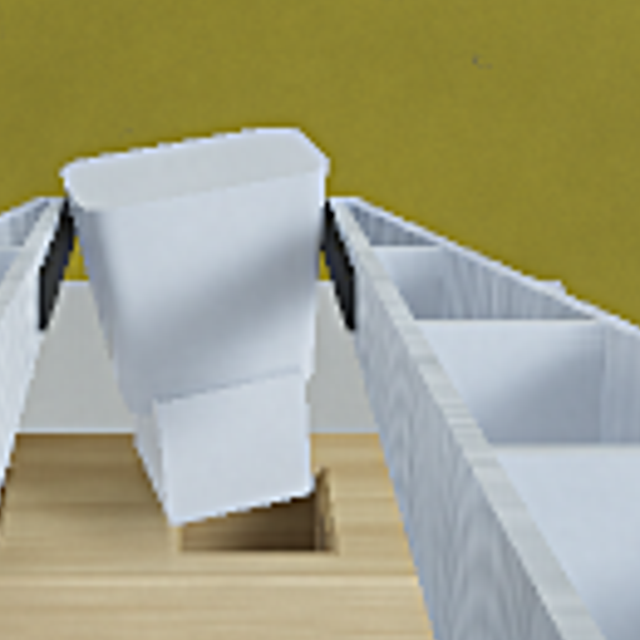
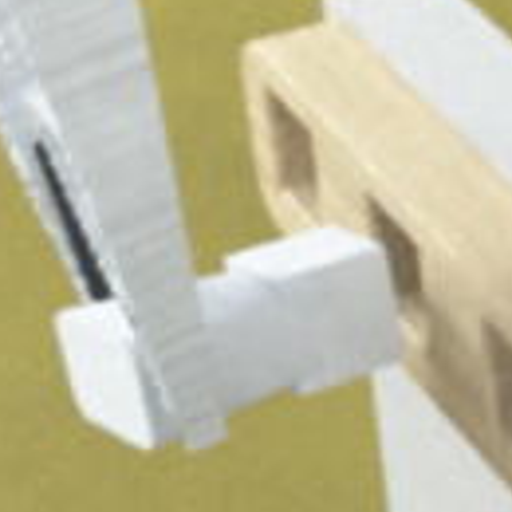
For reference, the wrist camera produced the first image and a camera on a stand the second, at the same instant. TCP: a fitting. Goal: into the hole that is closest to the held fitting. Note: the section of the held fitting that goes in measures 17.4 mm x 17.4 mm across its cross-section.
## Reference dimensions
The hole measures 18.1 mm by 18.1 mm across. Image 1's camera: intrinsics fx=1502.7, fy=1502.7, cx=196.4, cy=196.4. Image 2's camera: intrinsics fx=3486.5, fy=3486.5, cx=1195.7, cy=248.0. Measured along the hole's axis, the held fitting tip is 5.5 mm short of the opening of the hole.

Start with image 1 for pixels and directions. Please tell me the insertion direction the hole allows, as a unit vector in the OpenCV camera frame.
[0.00, 0.93, 0.37]

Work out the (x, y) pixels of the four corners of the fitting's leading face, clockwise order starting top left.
(141, 453), (266, 426), (308, 494), (172, 525)

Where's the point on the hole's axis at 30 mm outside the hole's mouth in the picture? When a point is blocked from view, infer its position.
(254, 287)

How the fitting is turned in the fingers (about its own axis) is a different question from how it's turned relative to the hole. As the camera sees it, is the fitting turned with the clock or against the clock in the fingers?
against

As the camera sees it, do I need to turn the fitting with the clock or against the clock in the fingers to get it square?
with

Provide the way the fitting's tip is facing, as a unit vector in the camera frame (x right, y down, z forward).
[0.09, 0.92, 0.38]

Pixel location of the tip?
(222, 473)

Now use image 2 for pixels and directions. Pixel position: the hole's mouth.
(397, 275)

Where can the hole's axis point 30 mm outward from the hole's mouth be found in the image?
(198, 334)

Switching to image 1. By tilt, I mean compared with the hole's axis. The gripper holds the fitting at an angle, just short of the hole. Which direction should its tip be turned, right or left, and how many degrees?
Left, 5 degrees

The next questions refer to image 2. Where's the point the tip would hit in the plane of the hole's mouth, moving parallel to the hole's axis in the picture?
(406, 280)

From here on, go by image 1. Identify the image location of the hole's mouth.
(251, 506)

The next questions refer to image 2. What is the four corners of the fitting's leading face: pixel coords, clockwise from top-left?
(334, 227), (383, 246), (408, 355), (358, 333)

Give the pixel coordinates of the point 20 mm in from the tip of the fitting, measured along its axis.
(241, 334)

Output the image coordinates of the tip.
(371, 290)

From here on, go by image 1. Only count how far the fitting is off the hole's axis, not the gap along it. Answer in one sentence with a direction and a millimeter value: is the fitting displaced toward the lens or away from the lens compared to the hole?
It is displaced 1.2 mm toward the lens.

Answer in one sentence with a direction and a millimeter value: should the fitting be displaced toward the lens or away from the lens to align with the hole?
It should be displaced 1.2 mm away from the lens.

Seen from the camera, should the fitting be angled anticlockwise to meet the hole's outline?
No

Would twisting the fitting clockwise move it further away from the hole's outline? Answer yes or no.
No

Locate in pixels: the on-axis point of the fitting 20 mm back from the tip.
(208, 328)

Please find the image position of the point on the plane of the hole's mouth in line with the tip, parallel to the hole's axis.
(221, 511)
